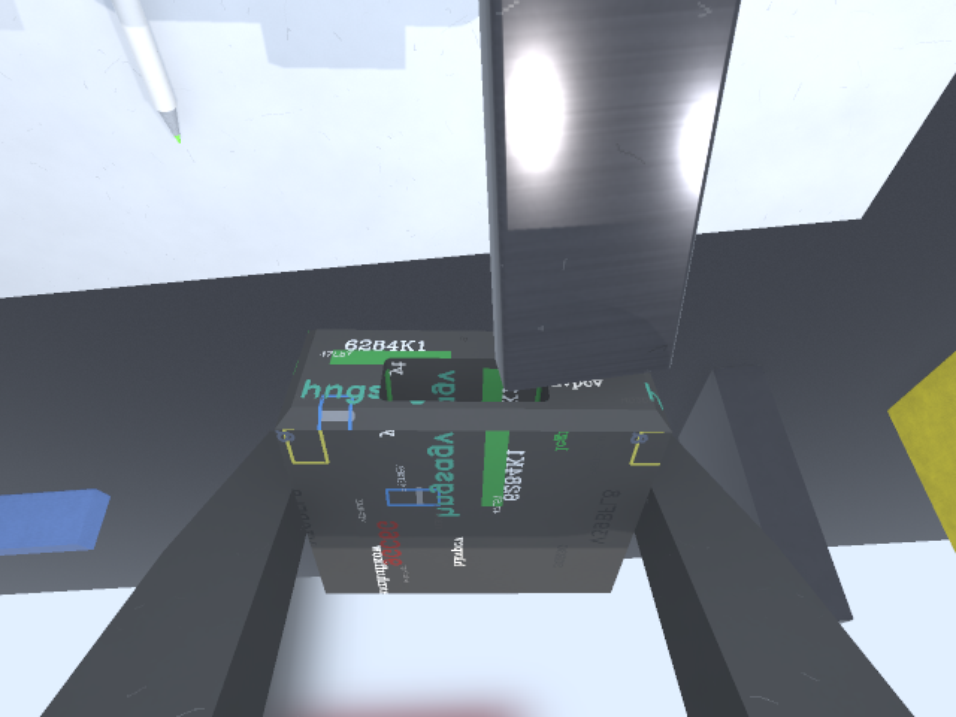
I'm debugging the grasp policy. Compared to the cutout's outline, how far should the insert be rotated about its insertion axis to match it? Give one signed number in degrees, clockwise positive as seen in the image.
7°
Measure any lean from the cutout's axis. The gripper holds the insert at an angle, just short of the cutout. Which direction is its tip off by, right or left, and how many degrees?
Right, 5 degrees
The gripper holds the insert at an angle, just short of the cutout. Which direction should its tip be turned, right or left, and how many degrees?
Left, 5 degrees
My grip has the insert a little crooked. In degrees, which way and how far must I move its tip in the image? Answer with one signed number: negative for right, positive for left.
5°
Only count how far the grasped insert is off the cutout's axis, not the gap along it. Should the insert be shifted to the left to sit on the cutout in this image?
Yes
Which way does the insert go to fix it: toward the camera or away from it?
Toward the camera, 3 mm.
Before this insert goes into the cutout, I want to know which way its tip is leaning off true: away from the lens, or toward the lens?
Toward the lens
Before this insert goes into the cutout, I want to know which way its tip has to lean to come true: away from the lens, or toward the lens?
Away from the lens
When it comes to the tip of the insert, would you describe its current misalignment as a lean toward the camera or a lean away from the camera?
Toward
